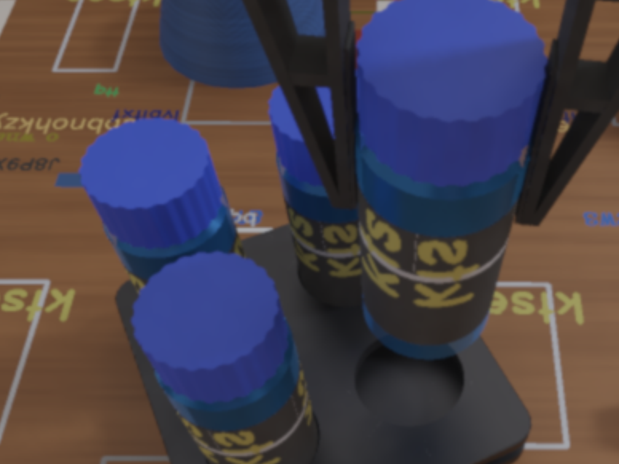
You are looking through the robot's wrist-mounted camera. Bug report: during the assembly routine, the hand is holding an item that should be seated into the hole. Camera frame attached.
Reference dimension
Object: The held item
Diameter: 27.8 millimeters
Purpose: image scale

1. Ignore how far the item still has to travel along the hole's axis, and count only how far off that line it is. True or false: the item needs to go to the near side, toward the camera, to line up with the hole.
False
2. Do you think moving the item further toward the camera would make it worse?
Yes
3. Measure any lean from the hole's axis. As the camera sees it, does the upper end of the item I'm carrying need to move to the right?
No
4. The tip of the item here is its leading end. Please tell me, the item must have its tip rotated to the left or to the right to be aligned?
To the right.
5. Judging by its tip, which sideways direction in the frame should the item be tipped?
Right
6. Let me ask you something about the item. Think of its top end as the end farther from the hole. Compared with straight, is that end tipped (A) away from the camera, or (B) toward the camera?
B
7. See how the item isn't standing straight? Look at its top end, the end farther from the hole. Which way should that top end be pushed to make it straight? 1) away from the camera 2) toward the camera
1
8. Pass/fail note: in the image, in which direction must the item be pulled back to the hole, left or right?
Left
